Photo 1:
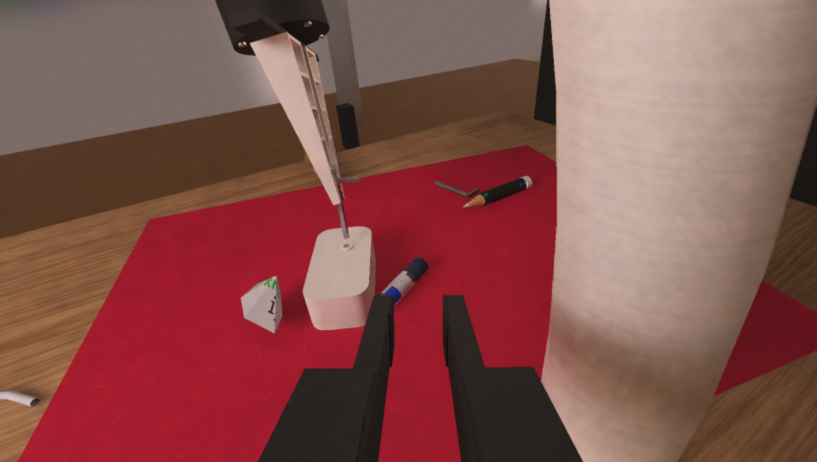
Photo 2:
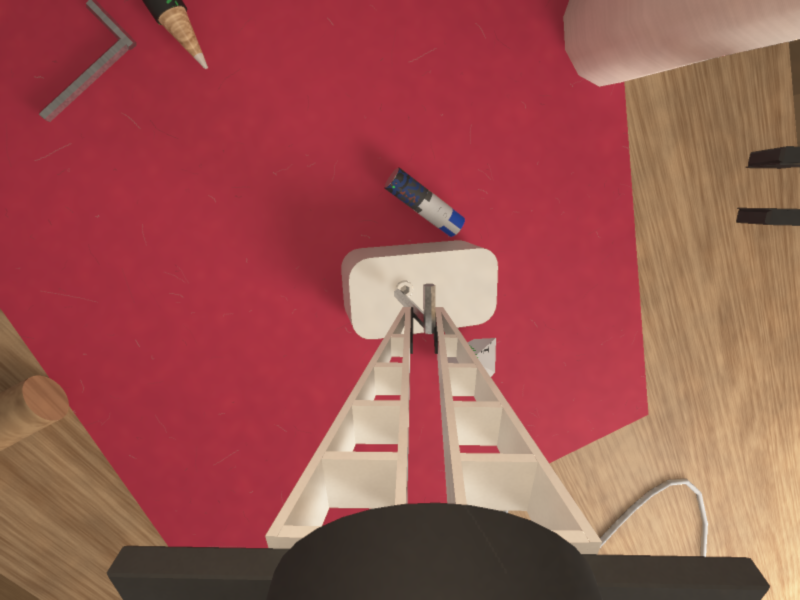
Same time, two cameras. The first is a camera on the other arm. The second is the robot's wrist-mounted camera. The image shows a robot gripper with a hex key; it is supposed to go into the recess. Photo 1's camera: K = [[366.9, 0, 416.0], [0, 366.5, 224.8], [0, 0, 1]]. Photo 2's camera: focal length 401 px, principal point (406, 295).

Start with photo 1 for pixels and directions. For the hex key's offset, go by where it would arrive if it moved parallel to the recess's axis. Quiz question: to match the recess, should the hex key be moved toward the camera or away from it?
Toward it
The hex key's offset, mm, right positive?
1.0 mm
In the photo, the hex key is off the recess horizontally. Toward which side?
The right side
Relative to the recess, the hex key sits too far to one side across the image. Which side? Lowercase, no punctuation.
right
